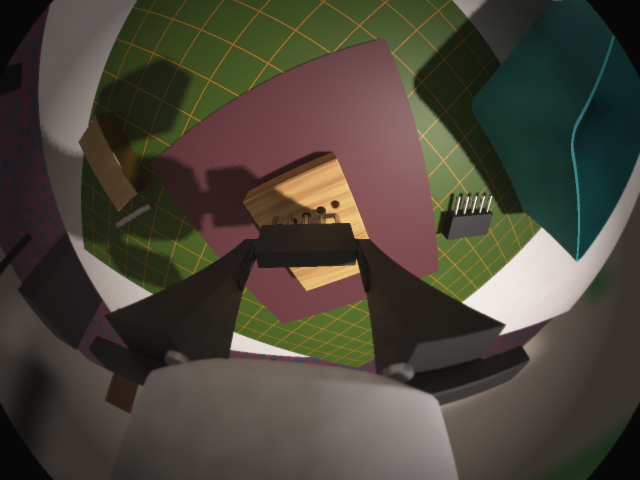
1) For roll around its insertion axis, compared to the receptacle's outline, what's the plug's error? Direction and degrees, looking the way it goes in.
Clockwise 24°
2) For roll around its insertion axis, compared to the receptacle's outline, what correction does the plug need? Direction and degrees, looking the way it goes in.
Counterclockwise 24°
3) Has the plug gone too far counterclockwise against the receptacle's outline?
No
